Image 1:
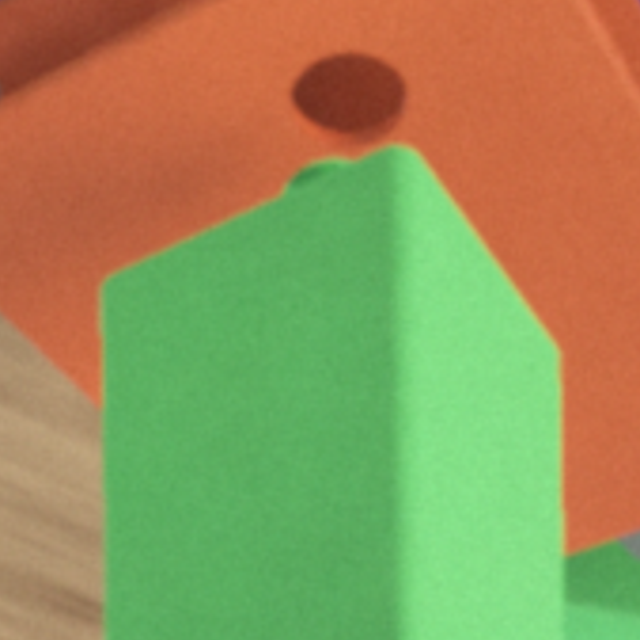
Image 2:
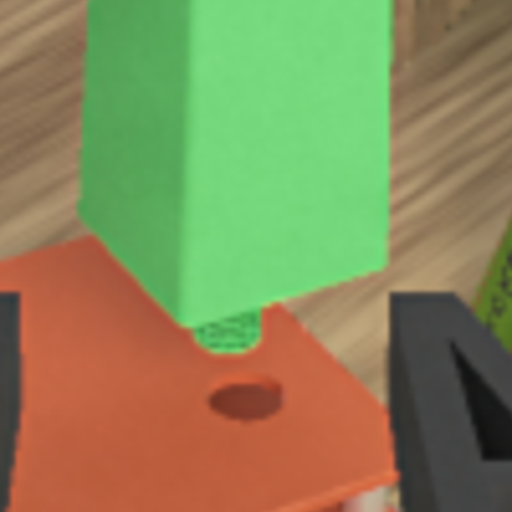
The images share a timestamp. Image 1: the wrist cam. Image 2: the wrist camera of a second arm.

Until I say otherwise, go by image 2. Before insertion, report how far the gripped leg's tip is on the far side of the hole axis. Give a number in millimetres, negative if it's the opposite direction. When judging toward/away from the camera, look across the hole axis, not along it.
1.2

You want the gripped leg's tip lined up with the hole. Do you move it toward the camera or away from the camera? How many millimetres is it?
Toward, 1.2 mm

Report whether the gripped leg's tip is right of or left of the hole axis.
Left

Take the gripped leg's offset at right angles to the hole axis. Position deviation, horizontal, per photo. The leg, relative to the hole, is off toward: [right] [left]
Left
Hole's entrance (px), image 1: (348, 101)
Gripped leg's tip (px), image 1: (332, 194)
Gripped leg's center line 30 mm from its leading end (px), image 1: (336, 504)
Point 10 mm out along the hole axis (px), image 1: (349, 192)
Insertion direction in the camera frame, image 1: [0.02, -0.87, 0.50]
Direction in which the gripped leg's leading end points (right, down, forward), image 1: [0.02, -0.87, 0.50]
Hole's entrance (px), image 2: (245, 396)
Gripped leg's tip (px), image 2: (226, 335)
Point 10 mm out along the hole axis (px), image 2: (248, 325)
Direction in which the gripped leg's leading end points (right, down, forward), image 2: [-0.02, 0.80, 0.60]
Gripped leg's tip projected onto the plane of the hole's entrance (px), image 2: (225, 389)
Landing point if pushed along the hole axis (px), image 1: (332, 125)
